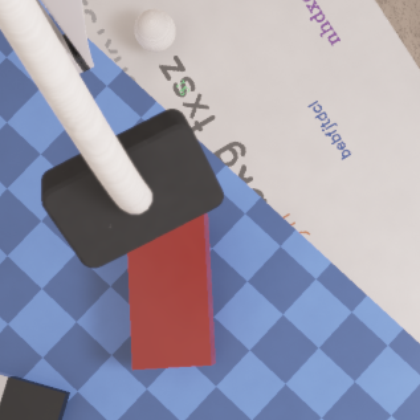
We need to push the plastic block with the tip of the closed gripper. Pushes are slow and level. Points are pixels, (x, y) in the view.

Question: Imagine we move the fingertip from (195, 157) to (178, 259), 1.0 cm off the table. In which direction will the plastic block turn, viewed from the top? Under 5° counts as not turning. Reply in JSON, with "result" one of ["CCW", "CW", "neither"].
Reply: {"result": "neither"}
